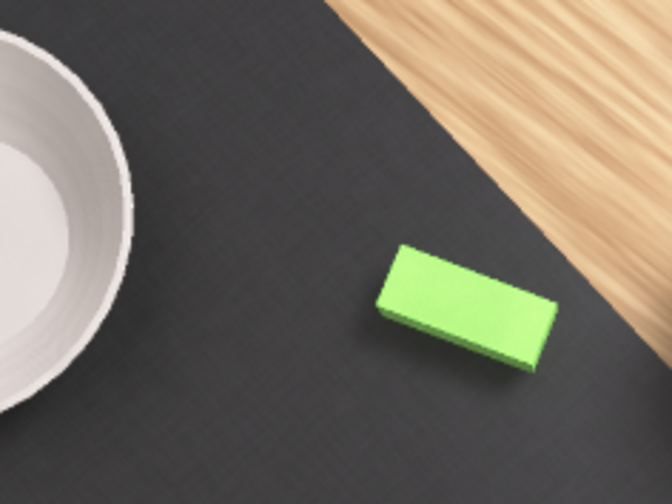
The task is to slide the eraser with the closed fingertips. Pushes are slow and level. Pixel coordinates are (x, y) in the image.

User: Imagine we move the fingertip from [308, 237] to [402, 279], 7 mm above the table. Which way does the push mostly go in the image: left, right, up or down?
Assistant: right

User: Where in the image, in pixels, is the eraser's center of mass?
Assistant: [467, 309]

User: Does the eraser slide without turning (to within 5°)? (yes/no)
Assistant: yes
